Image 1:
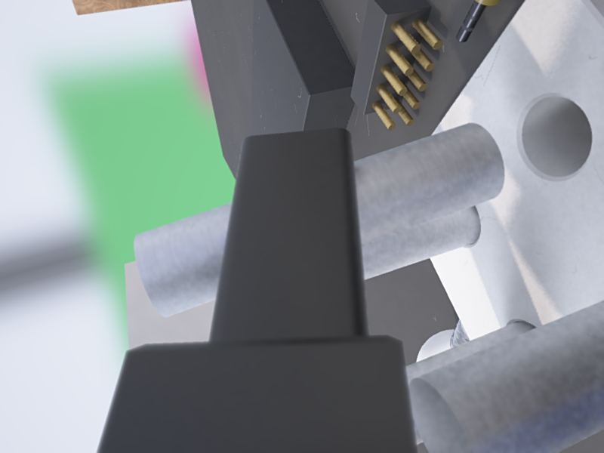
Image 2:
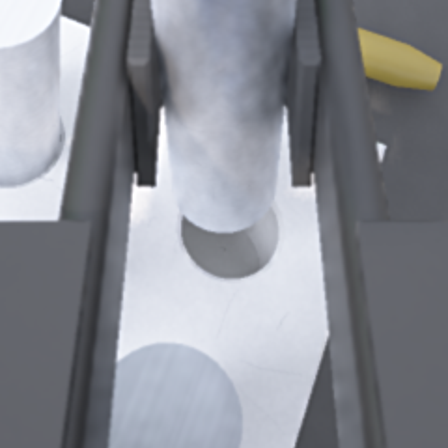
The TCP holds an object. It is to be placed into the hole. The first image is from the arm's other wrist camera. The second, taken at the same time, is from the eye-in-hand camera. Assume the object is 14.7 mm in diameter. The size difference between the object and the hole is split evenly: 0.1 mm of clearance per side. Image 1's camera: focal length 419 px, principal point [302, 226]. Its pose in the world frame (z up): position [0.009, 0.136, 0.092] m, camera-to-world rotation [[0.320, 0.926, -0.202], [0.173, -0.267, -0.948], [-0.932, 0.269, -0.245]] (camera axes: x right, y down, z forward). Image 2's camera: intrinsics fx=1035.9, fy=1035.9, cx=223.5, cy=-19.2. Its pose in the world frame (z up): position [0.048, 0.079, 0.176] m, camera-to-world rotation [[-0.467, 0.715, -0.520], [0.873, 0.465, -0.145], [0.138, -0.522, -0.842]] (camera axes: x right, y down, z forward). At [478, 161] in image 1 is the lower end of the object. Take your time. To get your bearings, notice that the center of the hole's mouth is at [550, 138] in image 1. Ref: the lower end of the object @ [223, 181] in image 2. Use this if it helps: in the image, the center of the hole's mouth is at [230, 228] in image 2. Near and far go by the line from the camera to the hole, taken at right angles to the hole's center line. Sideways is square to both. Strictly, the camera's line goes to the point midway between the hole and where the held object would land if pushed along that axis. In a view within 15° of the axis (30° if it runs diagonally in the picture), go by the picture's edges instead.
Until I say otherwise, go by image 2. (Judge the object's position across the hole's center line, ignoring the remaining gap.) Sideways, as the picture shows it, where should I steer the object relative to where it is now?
Further right
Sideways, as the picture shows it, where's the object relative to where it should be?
Too far left
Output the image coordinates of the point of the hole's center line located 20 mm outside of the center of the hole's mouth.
[252, 179]
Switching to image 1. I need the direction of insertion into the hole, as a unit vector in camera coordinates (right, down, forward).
[0.93, -0.27, 0.25]
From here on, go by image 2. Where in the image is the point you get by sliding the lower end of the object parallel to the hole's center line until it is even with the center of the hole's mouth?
[211, 214]
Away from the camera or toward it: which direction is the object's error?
Away from the camera.
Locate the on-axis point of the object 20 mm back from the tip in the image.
[223, 116]
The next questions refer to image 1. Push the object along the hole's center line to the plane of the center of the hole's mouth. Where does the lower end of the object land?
[536, 145]
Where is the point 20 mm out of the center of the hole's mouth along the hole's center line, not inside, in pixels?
[460, 163]
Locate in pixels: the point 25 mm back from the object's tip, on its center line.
[352, 205]
